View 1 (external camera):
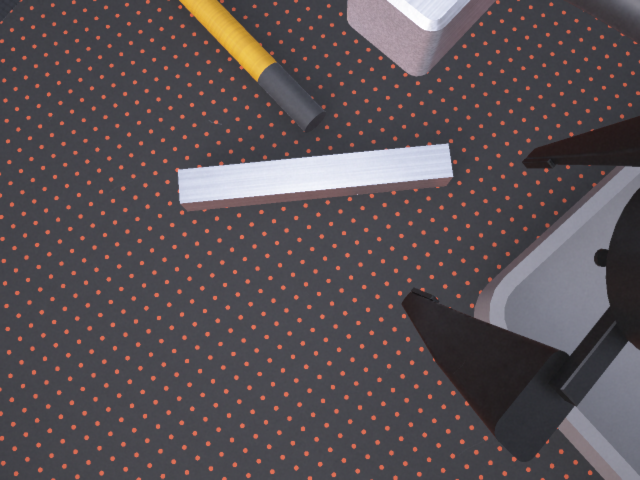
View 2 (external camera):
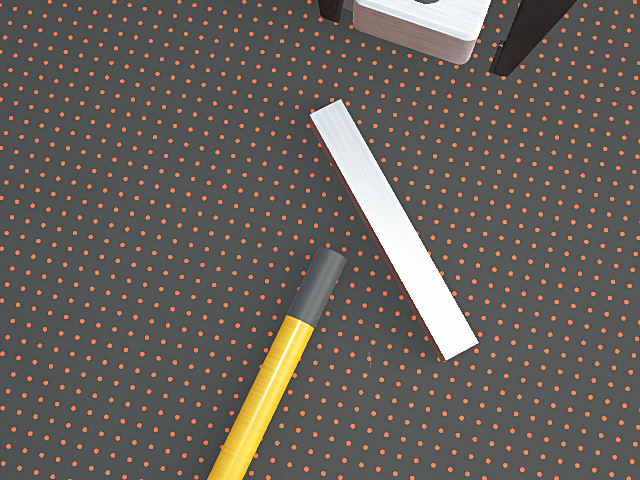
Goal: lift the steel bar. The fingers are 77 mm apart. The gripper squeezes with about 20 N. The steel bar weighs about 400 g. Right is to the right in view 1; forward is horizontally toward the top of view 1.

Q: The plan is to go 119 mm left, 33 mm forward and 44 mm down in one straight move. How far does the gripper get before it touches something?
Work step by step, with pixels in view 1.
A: Path of the gripper's tip: (471, 226) to (224, 183)
Height above the table: 64 mm to 20 mm
Nothing is in the way.
Answer: All the way
